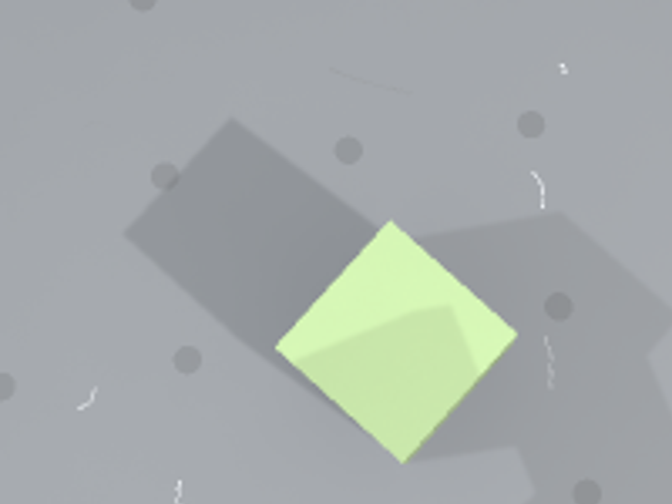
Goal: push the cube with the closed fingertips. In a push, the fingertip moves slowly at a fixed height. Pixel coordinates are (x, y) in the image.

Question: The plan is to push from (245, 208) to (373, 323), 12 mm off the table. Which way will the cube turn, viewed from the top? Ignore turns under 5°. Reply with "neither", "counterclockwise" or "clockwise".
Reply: neither
